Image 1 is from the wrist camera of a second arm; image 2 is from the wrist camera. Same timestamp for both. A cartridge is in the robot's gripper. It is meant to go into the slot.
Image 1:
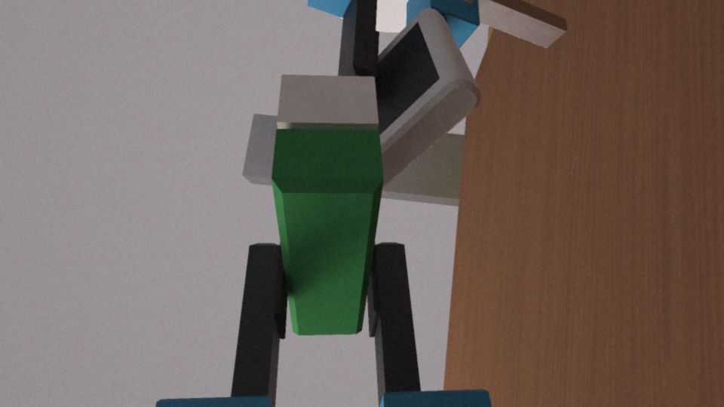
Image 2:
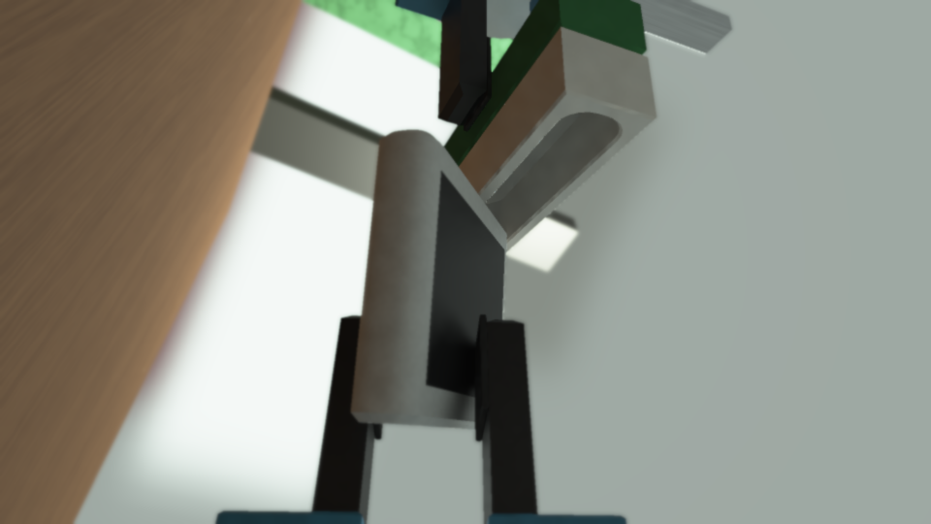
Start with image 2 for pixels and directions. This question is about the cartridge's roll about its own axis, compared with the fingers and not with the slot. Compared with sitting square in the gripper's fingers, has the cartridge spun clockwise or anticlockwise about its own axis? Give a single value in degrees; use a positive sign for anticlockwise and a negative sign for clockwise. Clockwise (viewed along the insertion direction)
20.0
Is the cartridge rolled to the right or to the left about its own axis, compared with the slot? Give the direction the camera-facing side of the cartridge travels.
left
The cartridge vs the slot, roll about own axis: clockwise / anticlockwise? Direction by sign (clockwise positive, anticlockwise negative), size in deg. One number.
-38.7
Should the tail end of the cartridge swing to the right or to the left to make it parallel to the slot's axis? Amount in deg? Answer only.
right, 2.8 deg
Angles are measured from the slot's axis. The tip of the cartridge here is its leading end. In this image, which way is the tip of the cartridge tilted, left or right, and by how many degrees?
Right, 2.8 degrees
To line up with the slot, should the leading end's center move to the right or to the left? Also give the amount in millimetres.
right, 13.2 mm
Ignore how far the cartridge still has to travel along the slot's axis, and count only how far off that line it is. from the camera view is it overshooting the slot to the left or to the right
to the left
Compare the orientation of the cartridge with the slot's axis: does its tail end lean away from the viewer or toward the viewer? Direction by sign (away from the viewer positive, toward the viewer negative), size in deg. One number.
8.9
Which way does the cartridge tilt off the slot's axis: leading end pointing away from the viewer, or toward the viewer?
toward
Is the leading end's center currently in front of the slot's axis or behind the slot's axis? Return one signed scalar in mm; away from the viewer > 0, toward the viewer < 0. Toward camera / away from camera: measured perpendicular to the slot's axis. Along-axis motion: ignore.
-7.5
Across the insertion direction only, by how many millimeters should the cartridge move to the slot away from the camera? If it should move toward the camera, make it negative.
+7.5 mm
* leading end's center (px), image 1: (393, 160)
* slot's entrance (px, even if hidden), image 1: (328, 176)
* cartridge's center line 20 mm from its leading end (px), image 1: (384, 113)
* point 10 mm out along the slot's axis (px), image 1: (328, 144)
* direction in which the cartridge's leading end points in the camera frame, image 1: [0.08, 0.67, -0.73]
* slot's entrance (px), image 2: (526, 193)
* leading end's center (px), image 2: (454, 191)
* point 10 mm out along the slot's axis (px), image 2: (528, 241)
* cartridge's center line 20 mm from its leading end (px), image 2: (447, 302)
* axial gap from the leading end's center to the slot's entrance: 3.9 mm
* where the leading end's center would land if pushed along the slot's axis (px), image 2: (454, 172)
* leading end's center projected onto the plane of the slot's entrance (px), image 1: (395, 173)
